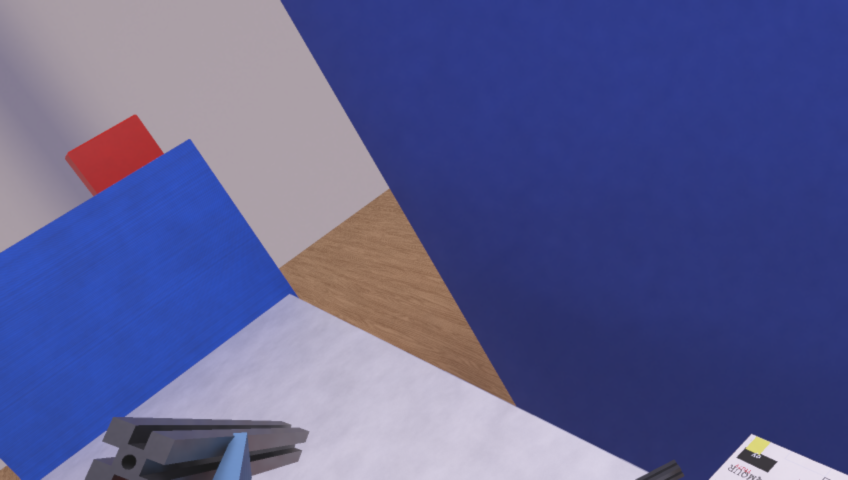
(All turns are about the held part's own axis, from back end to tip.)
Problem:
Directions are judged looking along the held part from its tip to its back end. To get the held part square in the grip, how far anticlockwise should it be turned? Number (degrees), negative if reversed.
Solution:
-20

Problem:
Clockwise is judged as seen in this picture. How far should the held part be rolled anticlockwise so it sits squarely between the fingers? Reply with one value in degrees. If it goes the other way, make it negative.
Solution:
20

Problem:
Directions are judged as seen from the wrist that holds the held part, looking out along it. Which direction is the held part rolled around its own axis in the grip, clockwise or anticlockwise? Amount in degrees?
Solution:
clockwise, 20 deg
